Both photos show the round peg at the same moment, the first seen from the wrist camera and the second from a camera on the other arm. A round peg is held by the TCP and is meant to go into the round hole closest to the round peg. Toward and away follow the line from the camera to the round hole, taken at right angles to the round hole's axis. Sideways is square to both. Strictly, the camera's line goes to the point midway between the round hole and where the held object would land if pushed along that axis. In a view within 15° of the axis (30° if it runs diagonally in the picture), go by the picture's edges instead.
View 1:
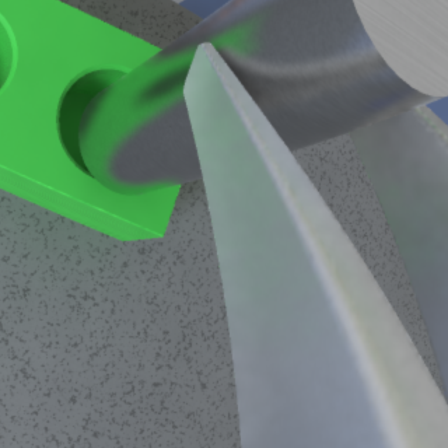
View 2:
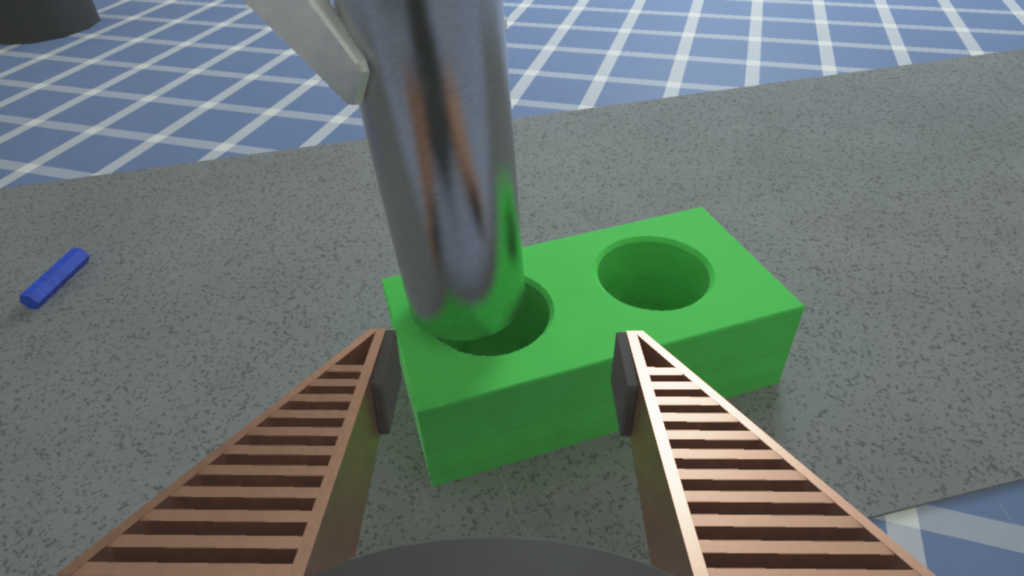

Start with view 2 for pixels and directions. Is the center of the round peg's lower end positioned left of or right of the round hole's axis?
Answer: left
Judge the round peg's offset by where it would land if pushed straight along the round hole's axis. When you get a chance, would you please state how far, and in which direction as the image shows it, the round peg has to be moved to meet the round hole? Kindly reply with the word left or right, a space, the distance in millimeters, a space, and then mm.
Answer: right 6 mm
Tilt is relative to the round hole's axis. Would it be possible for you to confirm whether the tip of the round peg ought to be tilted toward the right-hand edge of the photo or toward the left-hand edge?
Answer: It ought to be tilted toward the left-hand edge.
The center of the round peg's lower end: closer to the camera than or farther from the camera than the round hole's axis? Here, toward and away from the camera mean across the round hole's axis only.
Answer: farther
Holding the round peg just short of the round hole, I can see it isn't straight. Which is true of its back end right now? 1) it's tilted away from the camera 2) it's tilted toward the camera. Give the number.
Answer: 2
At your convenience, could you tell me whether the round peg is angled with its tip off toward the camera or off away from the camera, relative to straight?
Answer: Away
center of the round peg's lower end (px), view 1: (130, 138)
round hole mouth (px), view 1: (113, 122)
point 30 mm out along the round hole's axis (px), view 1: (160, 94)
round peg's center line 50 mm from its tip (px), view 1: (236, 88)
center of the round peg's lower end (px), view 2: (467, 297)
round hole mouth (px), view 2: (491, 310)
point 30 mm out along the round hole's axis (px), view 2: (483, 213)
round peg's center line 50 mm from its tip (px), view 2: (438, 120)
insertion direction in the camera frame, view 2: [0.04, 0.76, 0.64]
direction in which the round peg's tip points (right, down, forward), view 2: [0.07, 0.74, 0.67]
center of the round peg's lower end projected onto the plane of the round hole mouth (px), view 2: (468, 307)
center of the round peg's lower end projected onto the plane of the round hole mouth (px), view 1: (126, 141)
